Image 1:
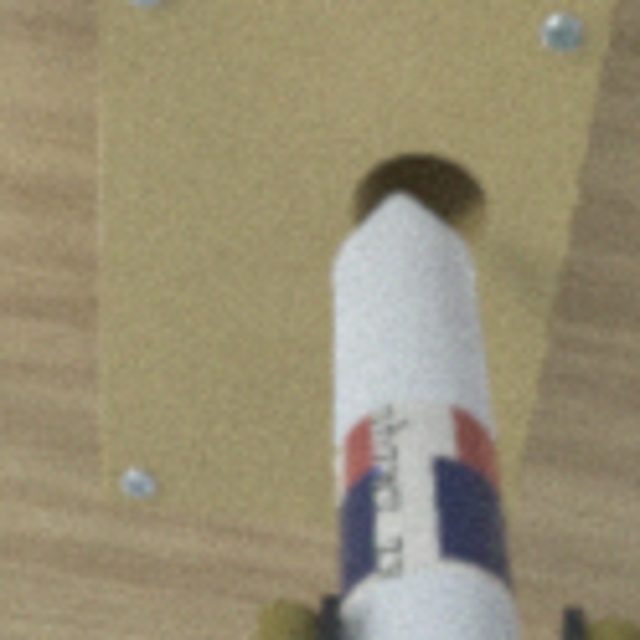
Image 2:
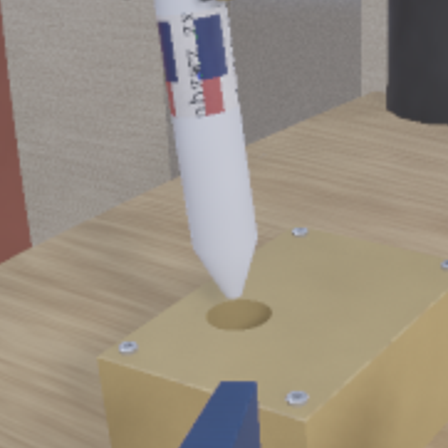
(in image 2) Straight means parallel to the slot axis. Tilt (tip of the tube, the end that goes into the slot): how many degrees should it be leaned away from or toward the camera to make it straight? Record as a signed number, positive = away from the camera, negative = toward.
3°

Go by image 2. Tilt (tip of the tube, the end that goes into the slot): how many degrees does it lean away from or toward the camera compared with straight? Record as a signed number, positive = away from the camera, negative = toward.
-3°

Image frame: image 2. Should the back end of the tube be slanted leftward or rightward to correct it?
It should be slanted rightward.

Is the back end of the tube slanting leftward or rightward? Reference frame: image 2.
It slants leftward.

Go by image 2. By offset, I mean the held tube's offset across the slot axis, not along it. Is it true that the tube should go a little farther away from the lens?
Yes
